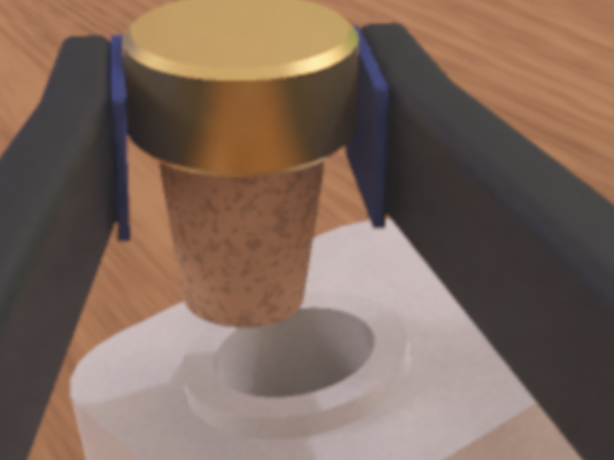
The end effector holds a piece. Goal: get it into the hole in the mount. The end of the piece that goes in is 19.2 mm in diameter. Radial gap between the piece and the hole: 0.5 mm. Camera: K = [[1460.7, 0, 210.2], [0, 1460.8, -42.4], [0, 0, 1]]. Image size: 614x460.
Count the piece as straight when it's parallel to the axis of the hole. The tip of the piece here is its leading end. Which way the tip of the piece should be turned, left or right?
It should be turned to the right.

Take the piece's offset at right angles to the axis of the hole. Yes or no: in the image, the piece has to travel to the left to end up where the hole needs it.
No

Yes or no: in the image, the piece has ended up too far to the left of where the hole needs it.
Yes

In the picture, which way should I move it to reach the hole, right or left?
right

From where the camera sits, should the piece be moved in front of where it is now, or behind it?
behind

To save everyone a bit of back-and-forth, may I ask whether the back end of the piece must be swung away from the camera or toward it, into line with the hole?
Away

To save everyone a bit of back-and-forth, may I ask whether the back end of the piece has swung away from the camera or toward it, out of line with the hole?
Toward

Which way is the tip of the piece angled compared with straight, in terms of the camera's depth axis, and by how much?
Away from the camera, 2.2°
